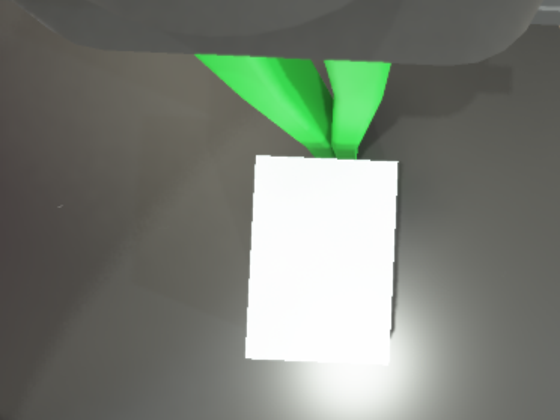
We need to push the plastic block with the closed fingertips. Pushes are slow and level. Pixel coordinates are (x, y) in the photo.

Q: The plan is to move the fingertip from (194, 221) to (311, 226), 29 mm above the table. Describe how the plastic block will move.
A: It slides, and turns clockwise by about 15° (seen from above).
